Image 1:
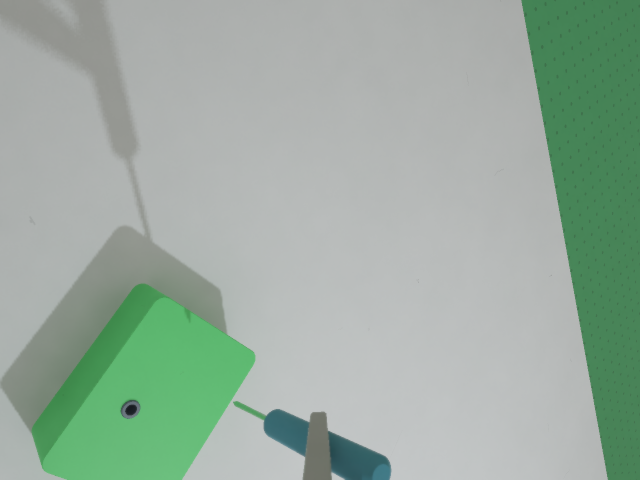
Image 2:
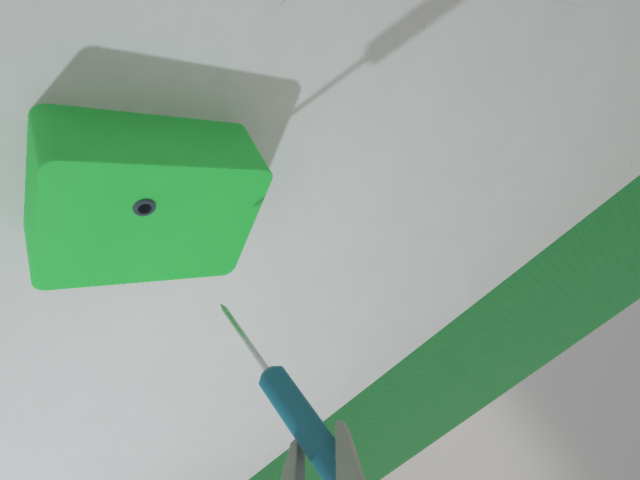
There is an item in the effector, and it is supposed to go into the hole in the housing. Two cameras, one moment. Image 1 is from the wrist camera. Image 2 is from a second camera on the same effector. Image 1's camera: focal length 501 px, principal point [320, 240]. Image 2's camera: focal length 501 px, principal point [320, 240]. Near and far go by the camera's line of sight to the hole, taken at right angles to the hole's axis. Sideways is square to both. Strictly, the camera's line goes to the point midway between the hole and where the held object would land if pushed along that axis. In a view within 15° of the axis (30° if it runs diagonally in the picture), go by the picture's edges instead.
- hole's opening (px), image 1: [131, 409]
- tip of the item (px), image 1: [233, 402]
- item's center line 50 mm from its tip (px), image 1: [290, 430]
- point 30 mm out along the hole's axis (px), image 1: [152, 439]
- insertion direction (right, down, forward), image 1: [-0.59, -0.12, 0.80]
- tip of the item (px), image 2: [220, 303]
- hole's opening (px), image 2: [144, 208]
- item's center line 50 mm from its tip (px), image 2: [287, 399]
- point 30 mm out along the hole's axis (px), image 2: [164, 267]
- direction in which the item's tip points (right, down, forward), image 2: [-0.57, -0.59, 0.57]
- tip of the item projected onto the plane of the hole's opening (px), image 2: [198, 248]
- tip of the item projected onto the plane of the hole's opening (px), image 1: [204, 378]
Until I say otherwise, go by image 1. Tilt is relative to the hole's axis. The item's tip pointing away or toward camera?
away
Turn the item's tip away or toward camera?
toward
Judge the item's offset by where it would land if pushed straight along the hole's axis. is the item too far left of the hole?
no
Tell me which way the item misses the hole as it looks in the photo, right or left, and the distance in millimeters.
Right, 32 millimeters
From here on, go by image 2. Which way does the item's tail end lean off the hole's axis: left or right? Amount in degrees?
right, 10°
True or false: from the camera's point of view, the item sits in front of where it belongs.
False
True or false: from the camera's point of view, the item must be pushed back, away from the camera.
False
